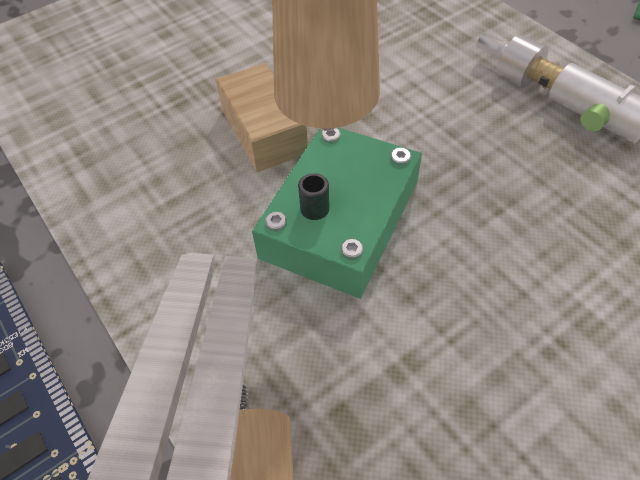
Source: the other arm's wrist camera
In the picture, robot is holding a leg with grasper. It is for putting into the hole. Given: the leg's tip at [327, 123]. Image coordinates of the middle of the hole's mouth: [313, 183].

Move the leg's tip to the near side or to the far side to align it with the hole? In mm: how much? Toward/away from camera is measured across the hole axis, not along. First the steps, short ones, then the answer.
Leading end at [327, 123], hole at [313, 183]
Gap along the axis ≈ 23.7 mm
Pushed straight in, it lands at [329, 184]
Its miss has a component of 1.3 px to the near side
Scale that way ≈ 2.64 px/mm
Offset = 1.3 / 2.64 = 0.5 mm
=> Far side, 0.5 mm
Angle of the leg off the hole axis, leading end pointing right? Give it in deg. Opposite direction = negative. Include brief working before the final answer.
Leading end at [327, 123]
30 mm back along its center line: [324, 18]
If it were straight, that would be at [324, 18]
The difference has a component of 0.0 px left
At about 4.72 px/mm, that's 0.0 / 4.72 = 0.0 mm
Its tail end leans asin(0.0 / 30) = 0° that way
=> 0
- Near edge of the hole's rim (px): [313, 192]
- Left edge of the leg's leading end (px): [316, 124]
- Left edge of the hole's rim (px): [302, 184]
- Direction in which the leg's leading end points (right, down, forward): [0.04, 0.58, 0.82]
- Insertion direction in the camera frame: [0.04, 0.58, 0.82]
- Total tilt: 0 degrees
